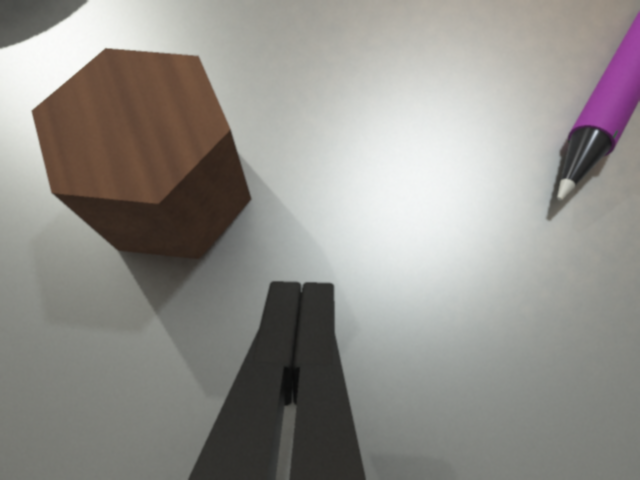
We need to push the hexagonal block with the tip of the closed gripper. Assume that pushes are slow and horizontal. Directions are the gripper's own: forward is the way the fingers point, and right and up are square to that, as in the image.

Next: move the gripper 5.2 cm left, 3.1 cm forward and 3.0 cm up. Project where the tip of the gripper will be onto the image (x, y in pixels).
[139, 158]

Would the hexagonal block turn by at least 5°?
Yes
